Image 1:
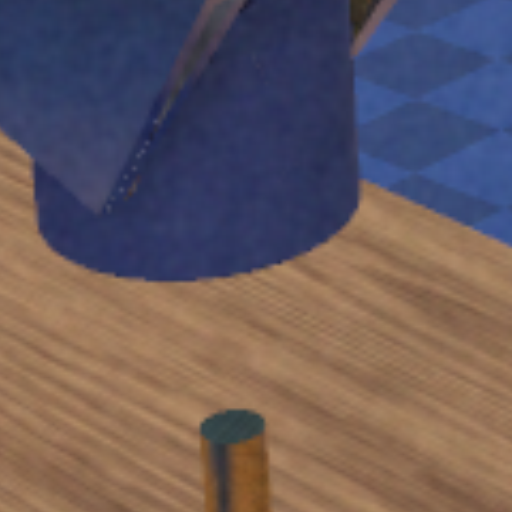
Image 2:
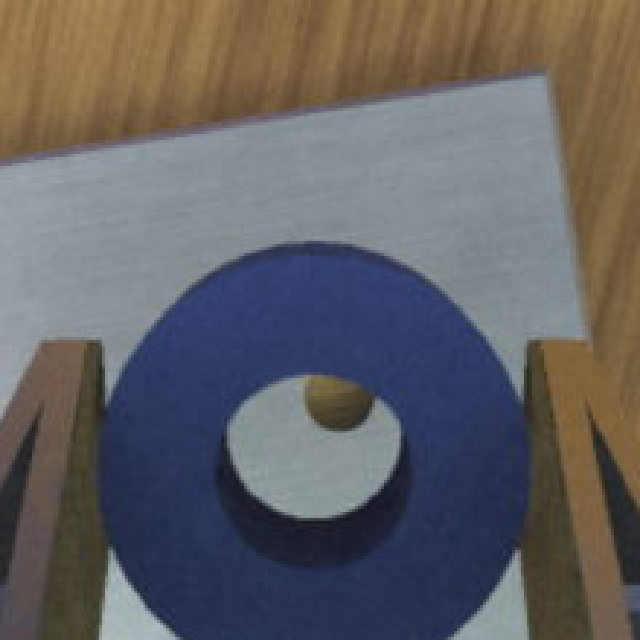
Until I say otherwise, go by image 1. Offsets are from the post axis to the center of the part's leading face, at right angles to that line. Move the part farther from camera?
Yes
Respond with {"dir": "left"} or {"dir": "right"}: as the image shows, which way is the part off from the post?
{"dir": "left"}
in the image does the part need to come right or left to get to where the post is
right
